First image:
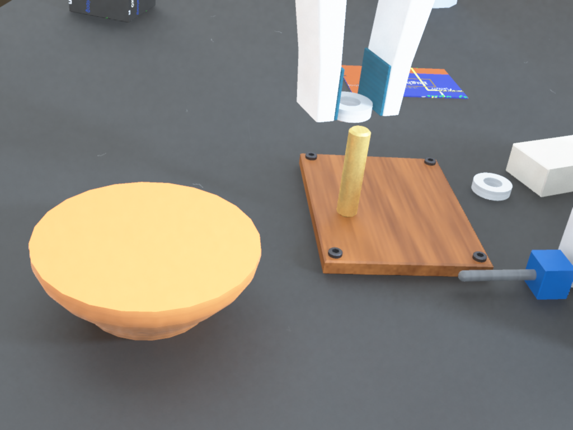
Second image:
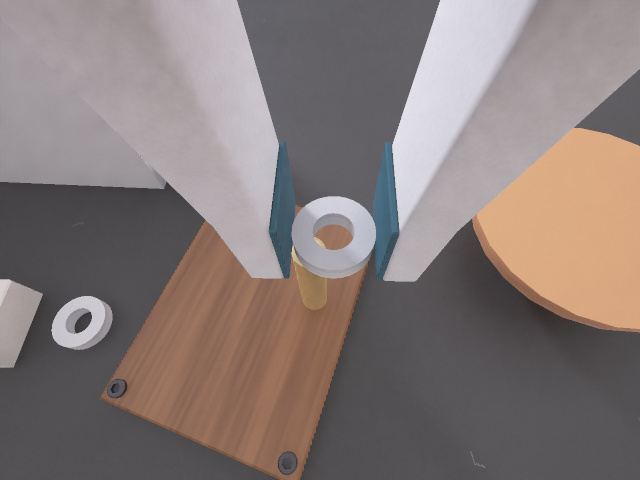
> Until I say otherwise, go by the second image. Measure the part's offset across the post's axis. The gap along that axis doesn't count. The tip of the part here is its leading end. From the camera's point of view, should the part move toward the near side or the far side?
Toward the far side.
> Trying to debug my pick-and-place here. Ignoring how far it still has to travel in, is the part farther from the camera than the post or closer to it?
Closer
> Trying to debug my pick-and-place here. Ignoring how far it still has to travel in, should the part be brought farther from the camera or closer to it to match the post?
Farther
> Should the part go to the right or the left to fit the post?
It should go to the left.
